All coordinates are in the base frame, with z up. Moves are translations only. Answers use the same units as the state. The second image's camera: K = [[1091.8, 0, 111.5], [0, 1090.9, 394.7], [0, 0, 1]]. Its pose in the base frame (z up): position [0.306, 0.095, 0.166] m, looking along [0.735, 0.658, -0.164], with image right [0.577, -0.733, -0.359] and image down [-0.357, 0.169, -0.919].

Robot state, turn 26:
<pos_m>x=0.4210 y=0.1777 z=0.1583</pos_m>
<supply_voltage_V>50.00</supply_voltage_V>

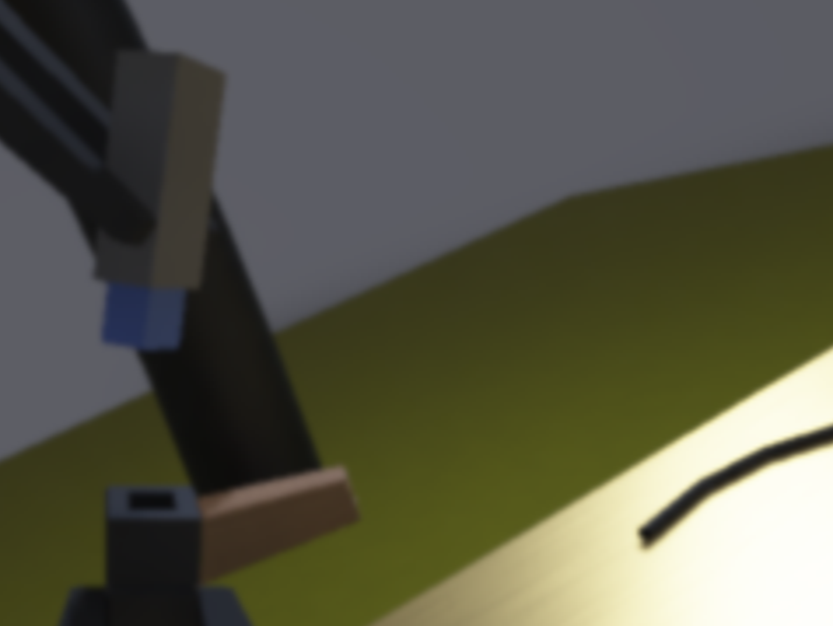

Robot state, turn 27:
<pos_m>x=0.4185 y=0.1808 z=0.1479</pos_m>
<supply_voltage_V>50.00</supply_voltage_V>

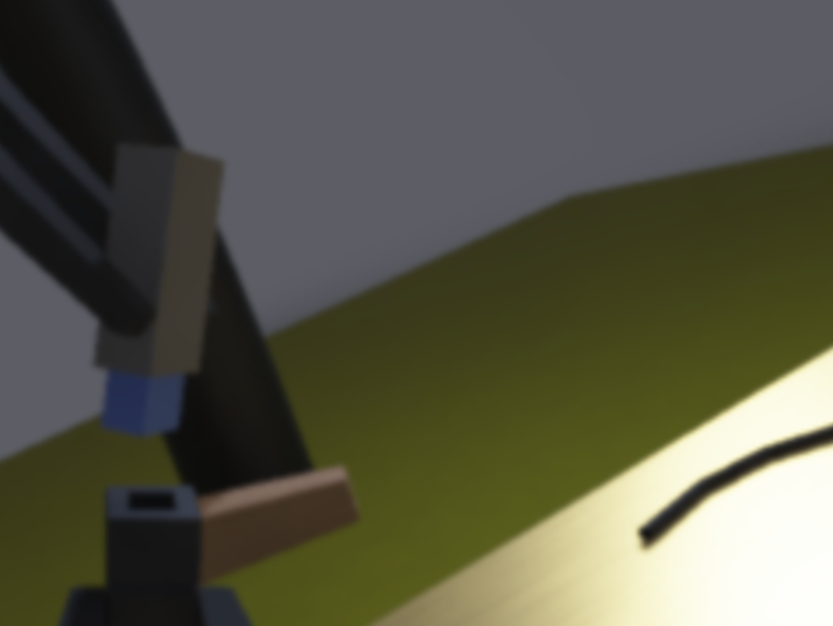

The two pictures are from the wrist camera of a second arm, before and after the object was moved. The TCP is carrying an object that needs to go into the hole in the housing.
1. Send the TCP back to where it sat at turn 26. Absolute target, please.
x=0.4210 y=0.1777 z=0.1583
